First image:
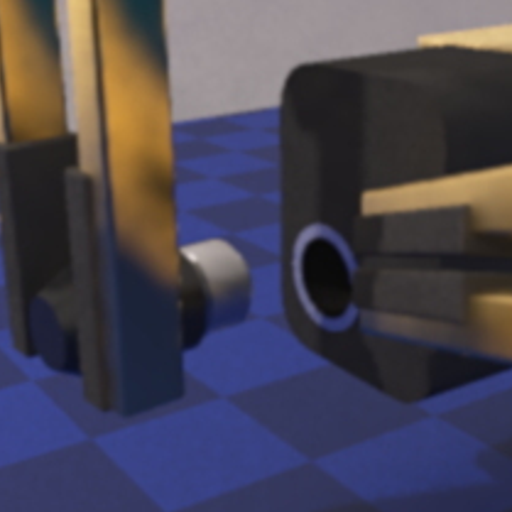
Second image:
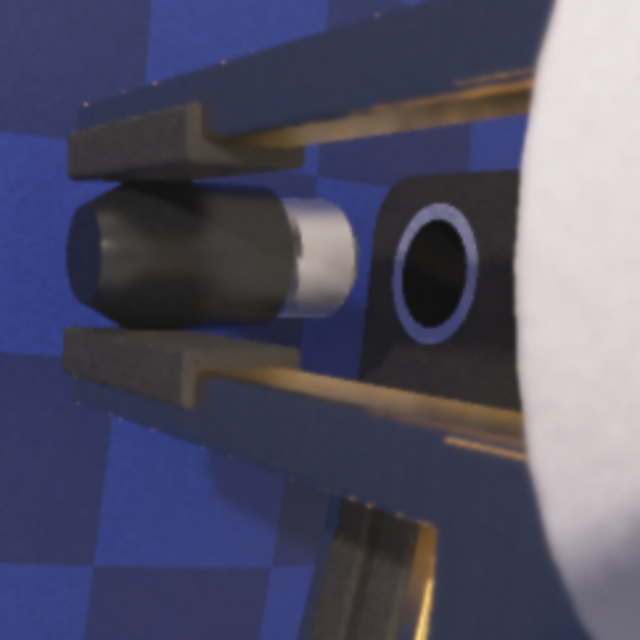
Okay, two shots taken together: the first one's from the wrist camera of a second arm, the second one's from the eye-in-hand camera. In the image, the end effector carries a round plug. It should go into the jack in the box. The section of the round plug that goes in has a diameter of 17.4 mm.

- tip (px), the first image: (233, 280)
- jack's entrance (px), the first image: (325, 278)
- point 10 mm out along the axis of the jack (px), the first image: (286, 288)
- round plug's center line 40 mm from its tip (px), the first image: (52, 332)
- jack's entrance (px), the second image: (433, 273)
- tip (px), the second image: (336, 259)
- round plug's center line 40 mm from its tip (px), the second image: (91, 253)
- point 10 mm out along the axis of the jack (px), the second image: (385, 267)
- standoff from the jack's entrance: 22.5 mm
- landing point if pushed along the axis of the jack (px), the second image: (450, 273)
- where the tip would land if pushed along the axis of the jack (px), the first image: (325, 257)

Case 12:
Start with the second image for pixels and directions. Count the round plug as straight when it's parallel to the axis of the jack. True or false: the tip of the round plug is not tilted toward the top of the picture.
False

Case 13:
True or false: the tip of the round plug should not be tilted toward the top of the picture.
True

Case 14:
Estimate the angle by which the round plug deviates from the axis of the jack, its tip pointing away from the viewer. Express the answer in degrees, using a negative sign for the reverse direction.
0

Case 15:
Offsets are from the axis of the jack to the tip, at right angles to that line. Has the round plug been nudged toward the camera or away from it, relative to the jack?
Toward it
